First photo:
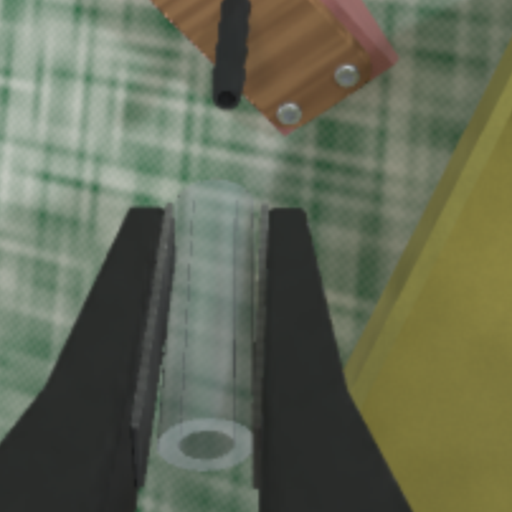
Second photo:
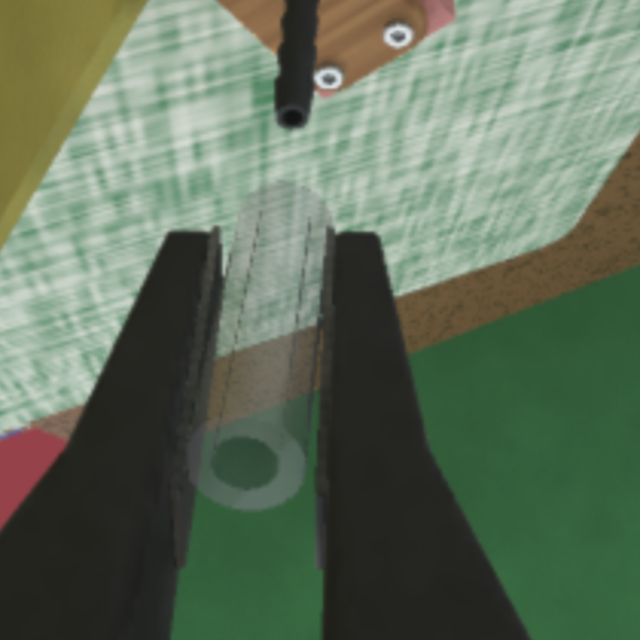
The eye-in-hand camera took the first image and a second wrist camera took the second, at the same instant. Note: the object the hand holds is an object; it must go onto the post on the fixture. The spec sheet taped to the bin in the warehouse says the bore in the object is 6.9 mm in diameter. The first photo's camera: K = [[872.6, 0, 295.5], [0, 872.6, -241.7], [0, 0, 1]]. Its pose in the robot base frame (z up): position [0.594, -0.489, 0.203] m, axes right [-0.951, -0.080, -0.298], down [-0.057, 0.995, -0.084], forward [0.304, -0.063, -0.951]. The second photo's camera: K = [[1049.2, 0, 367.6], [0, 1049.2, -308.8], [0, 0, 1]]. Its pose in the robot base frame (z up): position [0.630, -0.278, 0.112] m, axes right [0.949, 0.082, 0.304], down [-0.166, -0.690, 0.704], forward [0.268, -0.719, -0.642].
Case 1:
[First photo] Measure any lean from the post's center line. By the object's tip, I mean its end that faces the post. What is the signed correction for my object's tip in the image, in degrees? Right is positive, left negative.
4°
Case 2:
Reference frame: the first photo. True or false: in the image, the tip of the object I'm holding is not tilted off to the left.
False
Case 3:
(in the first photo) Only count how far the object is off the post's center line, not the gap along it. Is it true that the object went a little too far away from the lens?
Yes
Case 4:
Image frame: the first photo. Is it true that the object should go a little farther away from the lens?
No
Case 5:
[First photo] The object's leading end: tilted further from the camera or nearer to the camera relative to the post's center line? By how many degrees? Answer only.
nearer, 9 degrees
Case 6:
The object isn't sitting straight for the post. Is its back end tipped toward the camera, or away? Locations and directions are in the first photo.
Away
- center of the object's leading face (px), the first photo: [214, 203]
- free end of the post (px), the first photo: [226, 98]
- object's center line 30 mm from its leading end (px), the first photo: [207, 416]
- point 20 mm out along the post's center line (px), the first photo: [217, 184]
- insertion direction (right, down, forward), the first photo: [0.00, -0.32, 0.95]
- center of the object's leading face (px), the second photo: [285, 219]
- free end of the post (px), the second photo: [292, 117]
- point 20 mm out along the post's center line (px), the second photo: [282, 234]
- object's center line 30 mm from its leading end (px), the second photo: [249, 433]
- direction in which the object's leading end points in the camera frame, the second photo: [0.05, -0.26, 0.96]
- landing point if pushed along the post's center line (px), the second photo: [294, 101]
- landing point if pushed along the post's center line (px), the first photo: [224, 113]
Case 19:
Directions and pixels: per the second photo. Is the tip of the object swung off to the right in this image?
Yes.
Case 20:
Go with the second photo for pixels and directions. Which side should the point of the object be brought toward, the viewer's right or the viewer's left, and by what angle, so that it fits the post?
The viewer's left, 4°
